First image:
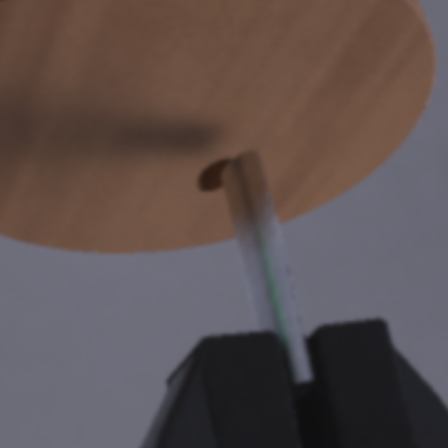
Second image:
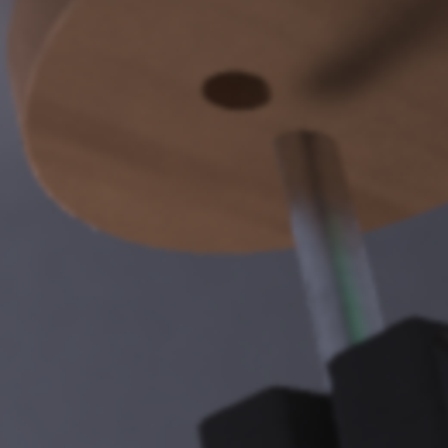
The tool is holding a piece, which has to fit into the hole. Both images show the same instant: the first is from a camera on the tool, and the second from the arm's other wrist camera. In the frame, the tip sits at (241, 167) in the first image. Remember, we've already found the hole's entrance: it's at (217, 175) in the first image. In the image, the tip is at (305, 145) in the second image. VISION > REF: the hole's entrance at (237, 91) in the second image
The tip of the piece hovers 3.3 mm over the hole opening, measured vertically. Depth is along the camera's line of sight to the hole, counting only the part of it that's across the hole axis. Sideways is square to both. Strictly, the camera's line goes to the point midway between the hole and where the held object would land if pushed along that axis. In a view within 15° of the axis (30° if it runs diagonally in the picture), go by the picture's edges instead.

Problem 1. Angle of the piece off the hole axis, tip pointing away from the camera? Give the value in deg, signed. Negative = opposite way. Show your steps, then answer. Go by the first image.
If it were straight, the piece would be seen about 61° from end-on
It's seen about 63° from end-on
Its tail end leans 63 - 61 = 2° further from the camera, so its tip points nearer to the camera
So: -2
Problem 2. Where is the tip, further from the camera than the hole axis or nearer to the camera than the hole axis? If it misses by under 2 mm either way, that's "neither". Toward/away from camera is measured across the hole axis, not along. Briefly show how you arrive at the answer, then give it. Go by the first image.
The first image: tip at (241, 167), hole at (217, 175)
The second image: tip at (305, 145), hole at (237, 91)
Let g be the gap along the axis, d the offset away from the first image's camera, and s the offset to the right in the first image
s ≈ 2.9 mm
In the first image it looks -0.4 mm out along the axis: 0.87 g + 0.49 d - 0.01 s = -0.4
In the second image it looks 3.9 mm across the axis (right is positive): -0.84 d - 0.55 s = 3.9
Solving: g = 3.3 mm, d = -6.5 mm
So: nearer
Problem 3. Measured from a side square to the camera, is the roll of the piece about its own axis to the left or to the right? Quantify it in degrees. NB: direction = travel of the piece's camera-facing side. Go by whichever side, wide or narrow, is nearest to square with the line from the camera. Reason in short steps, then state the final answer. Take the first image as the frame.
Across its tip, its midline runs from (224, 168) to (257, 166)
Square to the camera, that would run from (223, 172) to (258, 162)
So it's rolled about 27° to the right
So: 27° right
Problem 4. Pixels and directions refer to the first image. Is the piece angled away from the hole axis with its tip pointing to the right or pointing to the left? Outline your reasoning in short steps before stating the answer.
Tip at (241, 167)
20 mm back along its center line: (281, 337)
If it were straight, that would be at (267, 337)
The difference has a component of 14.1 px to the right
At about 9.85 px/mm, that's 14.1 / 9.85 = 1.4 mm
Its tail end leans asin(1.4 / 20) = 4° that way, so its tip points to the left
So: left
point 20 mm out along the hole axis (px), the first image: (239, 335)
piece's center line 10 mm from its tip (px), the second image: (333, 256)
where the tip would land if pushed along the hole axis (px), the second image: (294, 112)
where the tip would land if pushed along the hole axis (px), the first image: (236, 142)
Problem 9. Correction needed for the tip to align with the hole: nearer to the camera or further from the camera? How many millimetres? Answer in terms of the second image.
6.1 mm nearer
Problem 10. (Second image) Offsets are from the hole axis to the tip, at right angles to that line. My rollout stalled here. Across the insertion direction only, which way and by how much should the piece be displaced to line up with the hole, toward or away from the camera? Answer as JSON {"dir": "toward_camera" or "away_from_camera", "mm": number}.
{"dir": "toward_camera", "mm": 6.1}
